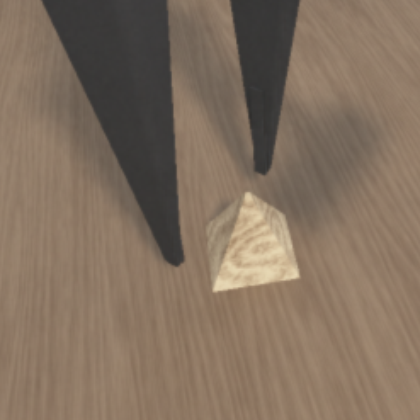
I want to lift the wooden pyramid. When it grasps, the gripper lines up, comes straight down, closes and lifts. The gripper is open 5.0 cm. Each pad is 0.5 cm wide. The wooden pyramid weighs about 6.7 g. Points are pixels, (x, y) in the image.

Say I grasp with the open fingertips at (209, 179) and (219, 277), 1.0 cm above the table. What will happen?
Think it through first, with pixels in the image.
Way in: clear.
The fingers overlap it by 0.2 cm from their tips.
They only catch its edge, so the first finger pushes it aside.
Answer: A finger catches its edge, and pushes it aside.
